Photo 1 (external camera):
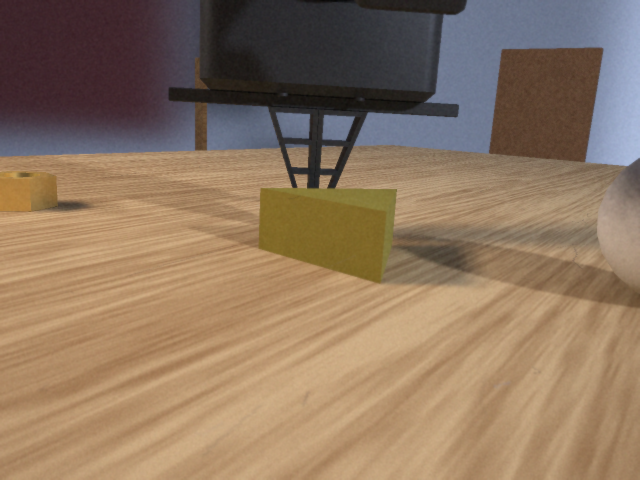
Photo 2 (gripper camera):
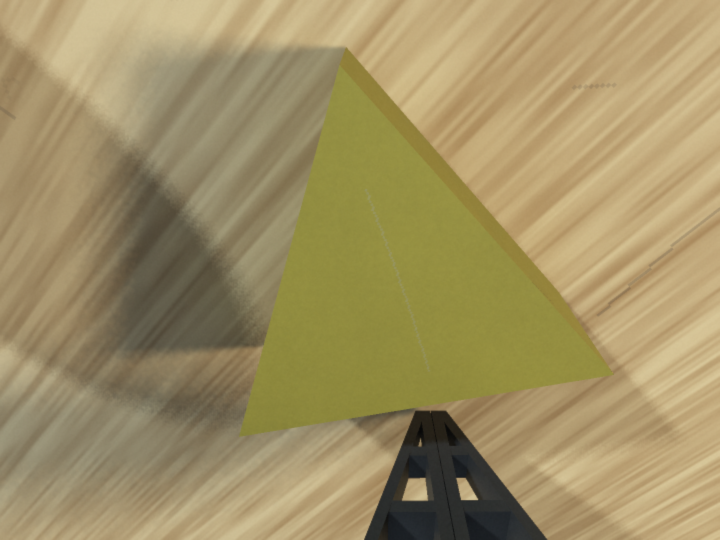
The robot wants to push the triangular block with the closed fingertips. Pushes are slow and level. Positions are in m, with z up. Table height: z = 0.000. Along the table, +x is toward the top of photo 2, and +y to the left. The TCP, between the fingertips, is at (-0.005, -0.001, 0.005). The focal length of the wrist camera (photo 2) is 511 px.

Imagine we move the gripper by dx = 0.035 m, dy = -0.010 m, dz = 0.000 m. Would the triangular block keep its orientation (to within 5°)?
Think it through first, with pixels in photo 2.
The push goes from (430, 417) to (494, 284).
In photo 2, it goes mostly up.
The center of mass is at (393, 276). Projected to the push's height, it's at (391, 254).
The push's line passes right of the center of mass.
Pushing up, right of the center of mass, turns it counterclockwise.
Answer: No.
